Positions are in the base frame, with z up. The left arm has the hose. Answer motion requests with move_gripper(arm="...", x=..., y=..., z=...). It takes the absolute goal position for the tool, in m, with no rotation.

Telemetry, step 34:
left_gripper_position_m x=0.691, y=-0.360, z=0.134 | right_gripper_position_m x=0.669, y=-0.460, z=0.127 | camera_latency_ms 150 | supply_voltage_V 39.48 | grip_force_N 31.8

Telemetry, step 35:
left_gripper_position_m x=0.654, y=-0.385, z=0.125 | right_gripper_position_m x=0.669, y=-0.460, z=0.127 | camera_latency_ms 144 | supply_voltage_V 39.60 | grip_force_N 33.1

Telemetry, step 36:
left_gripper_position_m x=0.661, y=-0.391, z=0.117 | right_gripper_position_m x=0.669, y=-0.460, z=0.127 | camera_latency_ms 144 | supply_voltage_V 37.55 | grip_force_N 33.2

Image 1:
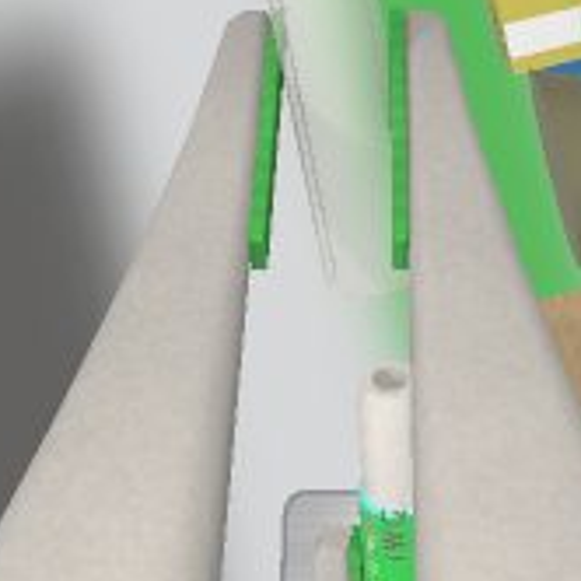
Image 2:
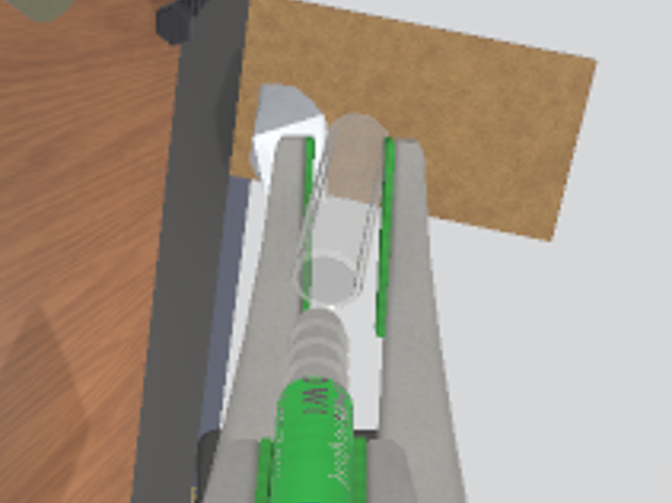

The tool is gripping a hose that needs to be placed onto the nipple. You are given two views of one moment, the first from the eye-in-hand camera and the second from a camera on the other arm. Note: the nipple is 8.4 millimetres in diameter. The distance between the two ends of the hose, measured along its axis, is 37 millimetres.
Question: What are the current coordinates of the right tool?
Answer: x=0.669, y=-0.460, z=0.127

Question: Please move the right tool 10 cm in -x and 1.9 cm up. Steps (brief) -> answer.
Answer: Now at x=0.669, y=-0.460, z=0.127
Move by x=-0.100, y=0.000, z=0.019
x: 0.669 - 0.100 = 0.569
y: -0.460 + 0.000 = -0.460
z: 0.127 + 0.019 = 0.146
Final answer: move_gripper(arm="right", x=0.569, y=-0.460, z=0.146)
